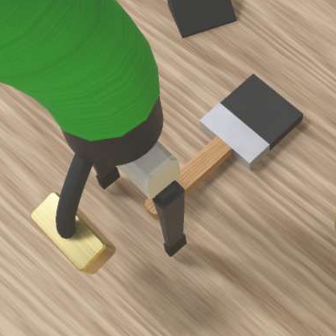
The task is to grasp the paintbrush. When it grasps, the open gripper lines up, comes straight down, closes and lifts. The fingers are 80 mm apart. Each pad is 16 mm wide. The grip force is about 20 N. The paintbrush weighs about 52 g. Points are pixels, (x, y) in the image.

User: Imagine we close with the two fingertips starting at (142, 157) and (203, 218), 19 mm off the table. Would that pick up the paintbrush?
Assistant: No.
